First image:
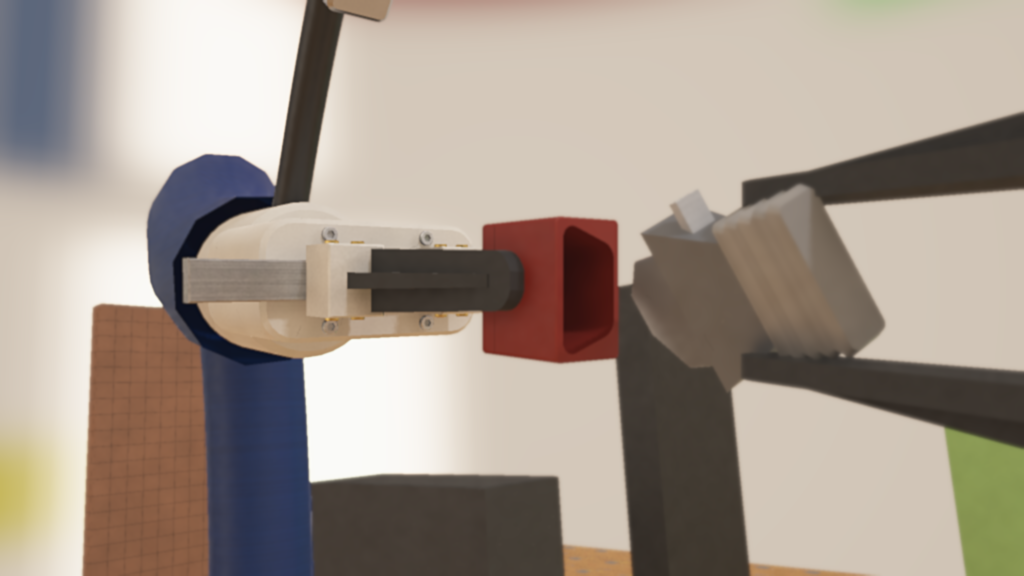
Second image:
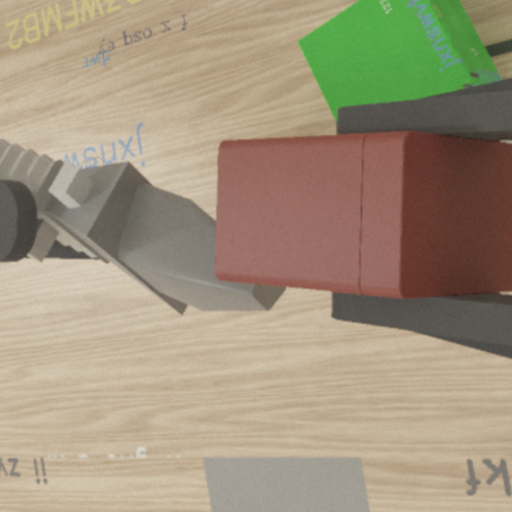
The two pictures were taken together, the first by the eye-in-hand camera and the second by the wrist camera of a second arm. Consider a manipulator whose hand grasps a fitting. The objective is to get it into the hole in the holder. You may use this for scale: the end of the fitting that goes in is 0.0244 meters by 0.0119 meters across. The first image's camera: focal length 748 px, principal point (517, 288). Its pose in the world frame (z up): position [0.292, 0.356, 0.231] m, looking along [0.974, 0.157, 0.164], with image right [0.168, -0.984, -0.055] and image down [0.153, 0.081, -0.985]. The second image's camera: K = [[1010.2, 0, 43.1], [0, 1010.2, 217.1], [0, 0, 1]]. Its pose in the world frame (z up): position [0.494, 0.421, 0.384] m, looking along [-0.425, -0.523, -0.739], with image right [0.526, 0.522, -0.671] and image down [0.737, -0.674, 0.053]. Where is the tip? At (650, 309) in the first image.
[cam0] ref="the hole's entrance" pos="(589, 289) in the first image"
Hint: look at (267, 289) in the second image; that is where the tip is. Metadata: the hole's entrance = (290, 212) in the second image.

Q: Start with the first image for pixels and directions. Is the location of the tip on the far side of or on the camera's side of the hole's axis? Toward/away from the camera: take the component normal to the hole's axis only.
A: Far side
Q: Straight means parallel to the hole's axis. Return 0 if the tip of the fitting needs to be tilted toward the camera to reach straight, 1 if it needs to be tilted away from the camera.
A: 0
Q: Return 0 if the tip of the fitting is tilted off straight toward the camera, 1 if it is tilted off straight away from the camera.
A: 1
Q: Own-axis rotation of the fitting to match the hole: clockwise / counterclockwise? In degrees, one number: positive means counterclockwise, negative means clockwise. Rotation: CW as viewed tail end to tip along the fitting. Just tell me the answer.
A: -27
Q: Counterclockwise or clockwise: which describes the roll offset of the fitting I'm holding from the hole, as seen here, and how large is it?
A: Counterclockwise, 27°.
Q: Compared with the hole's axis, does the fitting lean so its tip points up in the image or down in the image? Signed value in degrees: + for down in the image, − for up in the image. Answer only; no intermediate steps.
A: 8
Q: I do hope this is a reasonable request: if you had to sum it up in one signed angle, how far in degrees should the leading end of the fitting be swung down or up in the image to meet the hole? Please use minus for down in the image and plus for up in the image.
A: +8°
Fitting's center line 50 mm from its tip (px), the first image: (817, 272)
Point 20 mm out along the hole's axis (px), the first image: (658, 290)
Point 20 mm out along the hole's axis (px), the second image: (186, 209)
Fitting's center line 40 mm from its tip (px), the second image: (74, 210)
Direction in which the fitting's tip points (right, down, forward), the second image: [0.70, 0.30, -0.65]
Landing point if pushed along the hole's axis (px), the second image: (307, 293)
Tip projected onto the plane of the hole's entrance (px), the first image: (626, 308)
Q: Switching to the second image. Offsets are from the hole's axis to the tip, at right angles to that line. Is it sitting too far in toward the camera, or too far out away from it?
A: Too far out away from it
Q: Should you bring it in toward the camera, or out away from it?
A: In toward the camera
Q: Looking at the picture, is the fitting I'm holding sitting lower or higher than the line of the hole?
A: lower
